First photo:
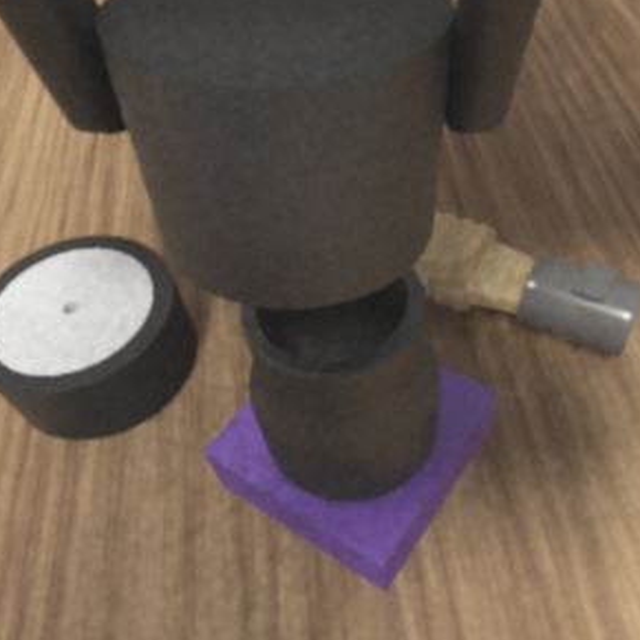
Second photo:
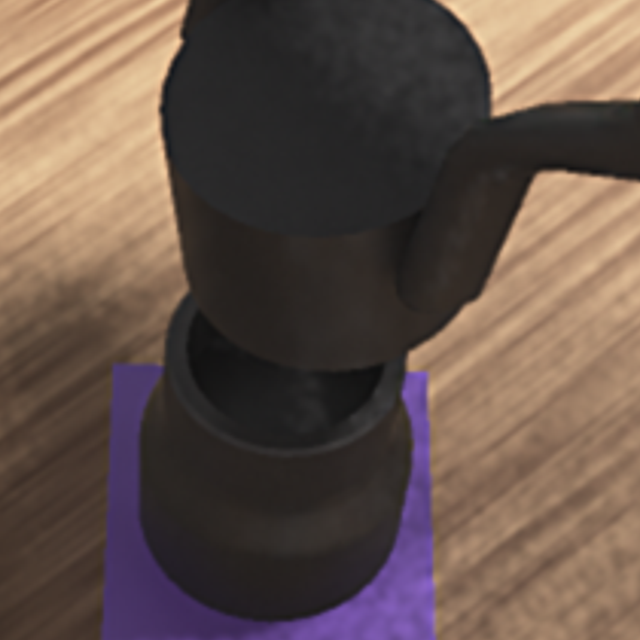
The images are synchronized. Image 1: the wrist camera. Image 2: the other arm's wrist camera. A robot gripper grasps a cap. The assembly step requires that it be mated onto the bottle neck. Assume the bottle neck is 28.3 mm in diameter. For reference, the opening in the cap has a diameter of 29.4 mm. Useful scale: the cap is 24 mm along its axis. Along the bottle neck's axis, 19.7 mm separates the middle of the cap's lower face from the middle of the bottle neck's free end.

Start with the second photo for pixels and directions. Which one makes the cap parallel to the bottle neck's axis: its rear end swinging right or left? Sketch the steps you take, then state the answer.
Lower end at (333, 243)
20 mm back along its center line: (326, 125)
If it were straight, that would be at (349, 124)
The difference has a component of 22.8 px left
At about 9.97 px/mm, that's 22.8 / 9.97 = 2.3 mm
Its rear end leans asin(2.3 / 20) = 7° that way, so its lower end points right
Answer: Right
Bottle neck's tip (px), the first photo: (331, 299)
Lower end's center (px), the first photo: (299, 216)
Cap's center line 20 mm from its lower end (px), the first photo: (282, 46)
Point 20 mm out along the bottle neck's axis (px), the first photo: (313, 193)
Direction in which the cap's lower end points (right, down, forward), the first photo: [0.00, 0.64, 0.77]
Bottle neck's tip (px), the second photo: (286, 348)
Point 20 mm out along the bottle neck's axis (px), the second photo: (297, 245)
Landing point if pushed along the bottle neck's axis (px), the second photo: (320, 344)
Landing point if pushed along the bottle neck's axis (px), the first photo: (319, 318)
